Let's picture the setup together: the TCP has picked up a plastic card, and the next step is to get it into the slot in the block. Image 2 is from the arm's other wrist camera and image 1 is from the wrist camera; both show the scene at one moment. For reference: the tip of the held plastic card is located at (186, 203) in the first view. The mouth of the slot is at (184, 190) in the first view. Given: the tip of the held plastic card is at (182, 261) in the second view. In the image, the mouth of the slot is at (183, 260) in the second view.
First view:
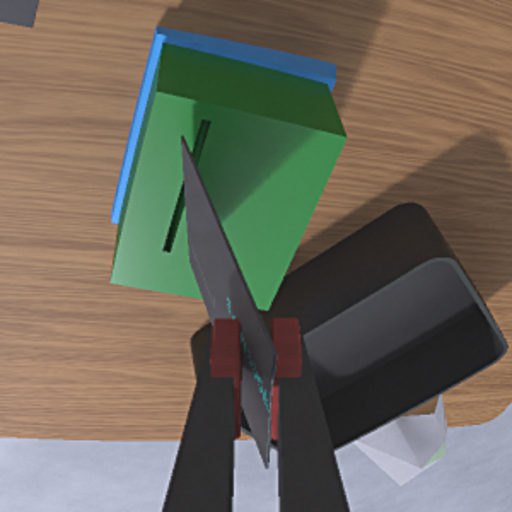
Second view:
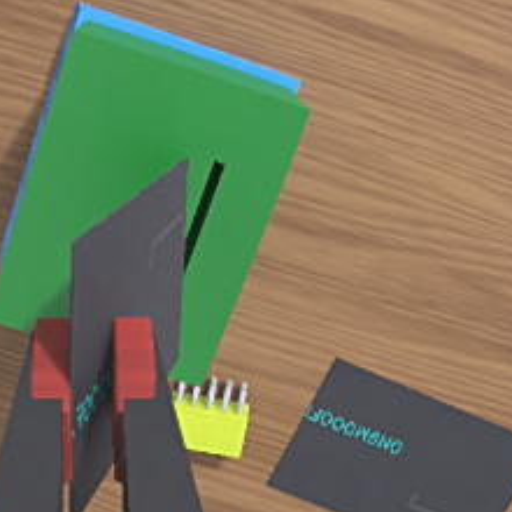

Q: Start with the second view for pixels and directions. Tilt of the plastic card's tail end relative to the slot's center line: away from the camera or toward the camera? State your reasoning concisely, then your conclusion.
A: Tip at (182, 261)
50 mm back along its center line: (129, 325)
If it were straight, that would be at (187, 342)
The difference has a component of 16.9 px toward the camera
At about 4.43 px/mm, that's 16.9 / 4.43 = 3.8 mm
Its tail end leans asin(3.8 / 50) = 4° that way, so its tip points away from the camera
Answer: Toward
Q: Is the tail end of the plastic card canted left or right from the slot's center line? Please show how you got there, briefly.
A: Tip at (182, 261)
50 mm back along its center line: (129, 325)
If it were straight, that would be at (187, 342)
The difference has a component of 56.5 px left
At about 4.86 px/mm, that's 56.5 / 4.86 = 11.6 mm
Its tail end leans asin(11.6 / 50) = 13° that way, so its tip points right
Answer: Left
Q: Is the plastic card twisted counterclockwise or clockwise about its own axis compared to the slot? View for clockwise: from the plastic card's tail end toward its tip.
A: Counterclockwise
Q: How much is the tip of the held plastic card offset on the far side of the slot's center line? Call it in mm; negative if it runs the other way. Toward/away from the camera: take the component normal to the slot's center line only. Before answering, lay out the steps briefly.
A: The second view: tip at (182, 261), slot at (183, 260)
The first view: tip at (186, 203), slot at (184, 190)
Let g be the gap along the axis, d the offset away from the second view's camera, and s the offset to the right in the second view
s ≈ -0.3 mm
In the second view it looks 0.1 mm out along the axis: 0.34 g + 0.94 d = 0.1
In the first view it looks 4.1 mm out along the axis: 0.58 g - 0.8 d + 0.14 s = 4.1
Solving: g = 4.9 mm, d = -1.7 mm
Answer: -1.7
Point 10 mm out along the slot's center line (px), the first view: (184, 208)
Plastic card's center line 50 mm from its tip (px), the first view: (228, 313)
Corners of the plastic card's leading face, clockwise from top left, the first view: (180, 139), (183, 138), (191, 257), (189, 258)
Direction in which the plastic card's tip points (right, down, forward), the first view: [-0.31, -0.65, 0.69]
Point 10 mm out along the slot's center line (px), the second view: (184, 273)
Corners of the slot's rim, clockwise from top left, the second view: (214, 160), (225, 164), (154, 353), (143, 350)
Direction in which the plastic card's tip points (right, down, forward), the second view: [0.31, -0.21, 0.93]
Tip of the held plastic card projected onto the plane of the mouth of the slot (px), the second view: (182, 254)
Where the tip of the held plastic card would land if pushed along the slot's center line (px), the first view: (186, 194)
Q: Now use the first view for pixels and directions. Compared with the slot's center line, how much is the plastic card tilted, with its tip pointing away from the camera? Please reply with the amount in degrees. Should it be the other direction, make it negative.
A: -2
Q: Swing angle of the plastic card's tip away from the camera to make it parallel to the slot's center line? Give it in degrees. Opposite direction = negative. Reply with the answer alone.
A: 2
